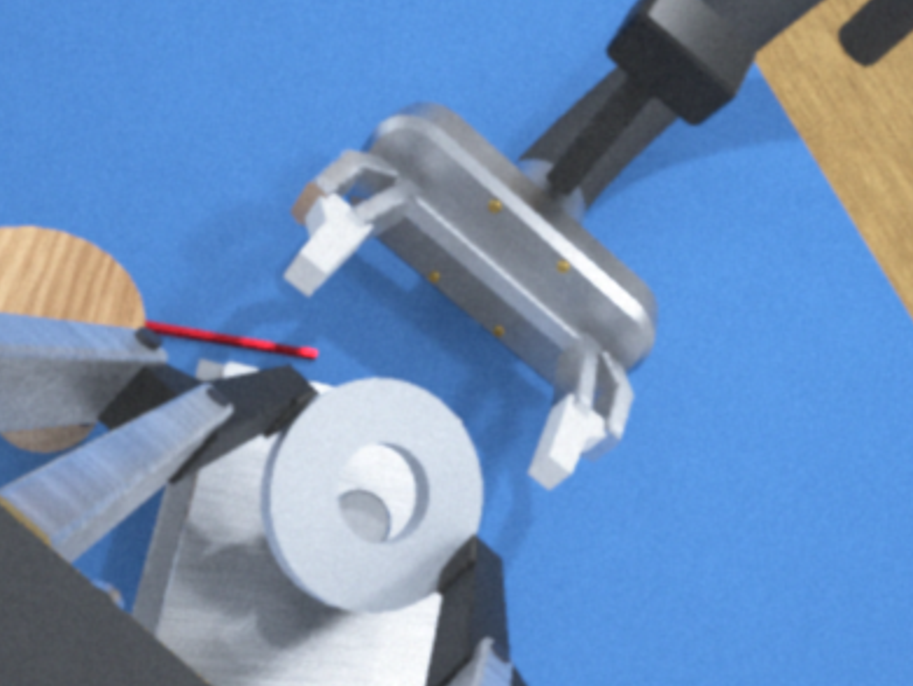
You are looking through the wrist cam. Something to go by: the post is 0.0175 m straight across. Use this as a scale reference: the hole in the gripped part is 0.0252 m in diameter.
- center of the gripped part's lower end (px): (371, 493)
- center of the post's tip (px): (361, 520)
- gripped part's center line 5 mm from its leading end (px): (380, 493)
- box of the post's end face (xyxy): [333, 492, 388, 548]
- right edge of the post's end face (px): (388, 523)
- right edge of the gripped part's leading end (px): (465, 506)
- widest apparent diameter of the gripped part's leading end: 227 px
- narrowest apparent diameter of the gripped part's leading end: 205 px
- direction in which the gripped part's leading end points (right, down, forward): [-0.57, 0.12, 0.81]
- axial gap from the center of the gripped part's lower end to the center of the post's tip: 9.2 mm
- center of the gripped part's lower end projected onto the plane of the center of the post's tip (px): (361, 502)
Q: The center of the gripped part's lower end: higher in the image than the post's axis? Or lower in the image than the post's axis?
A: higher
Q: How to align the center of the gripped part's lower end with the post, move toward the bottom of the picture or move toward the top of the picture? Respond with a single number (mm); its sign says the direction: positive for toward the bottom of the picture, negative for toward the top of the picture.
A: 4.9
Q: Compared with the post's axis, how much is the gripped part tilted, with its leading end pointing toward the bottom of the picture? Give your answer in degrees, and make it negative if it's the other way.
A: -12
